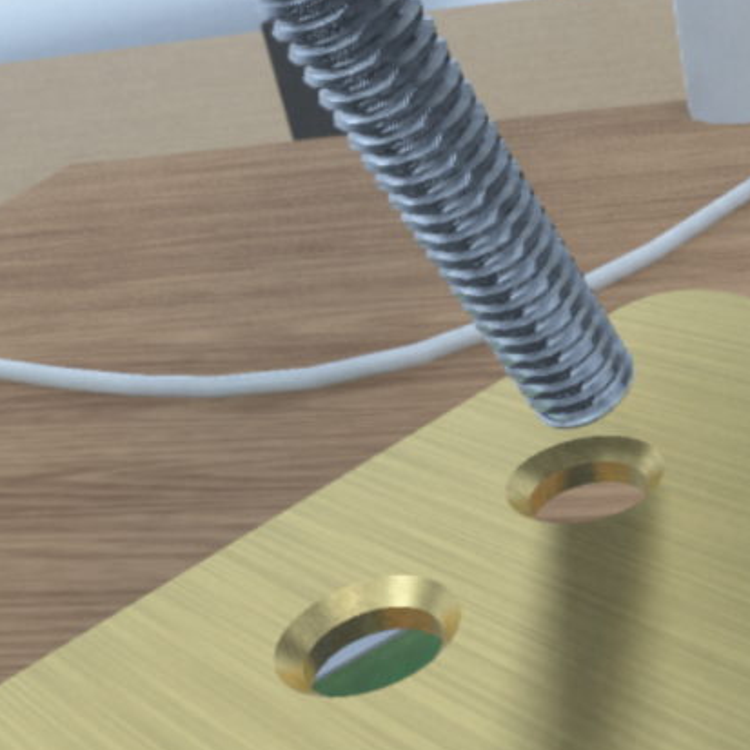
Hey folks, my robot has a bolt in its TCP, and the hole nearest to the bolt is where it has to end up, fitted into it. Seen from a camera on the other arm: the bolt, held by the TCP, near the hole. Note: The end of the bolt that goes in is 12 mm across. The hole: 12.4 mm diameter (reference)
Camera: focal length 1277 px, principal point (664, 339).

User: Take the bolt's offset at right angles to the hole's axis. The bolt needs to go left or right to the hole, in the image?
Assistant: Left
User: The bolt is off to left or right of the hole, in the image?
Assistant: Right
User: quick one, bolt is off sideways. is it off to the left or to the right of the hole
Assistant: to the right
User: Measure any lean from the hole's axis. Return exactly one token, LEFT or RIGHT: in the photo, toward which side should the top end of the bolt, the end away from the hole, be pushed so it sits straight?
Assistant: RIGHT
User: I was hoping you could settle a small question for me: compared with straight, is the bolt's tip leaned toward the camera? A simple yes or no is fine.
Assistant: No
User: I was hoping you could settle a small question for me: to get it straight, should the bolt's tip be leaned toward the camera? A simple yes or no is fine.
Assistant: Yes
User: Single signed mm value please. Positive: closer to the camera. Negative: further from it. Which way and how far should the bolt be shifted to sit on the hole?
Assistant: 7.5
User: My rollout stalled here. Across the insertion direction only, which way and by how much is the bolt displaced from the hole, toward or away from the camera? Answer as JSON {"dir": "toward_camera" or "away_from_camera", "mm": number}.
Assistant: {"dir": "away_from_camera", "mm": 7.5}
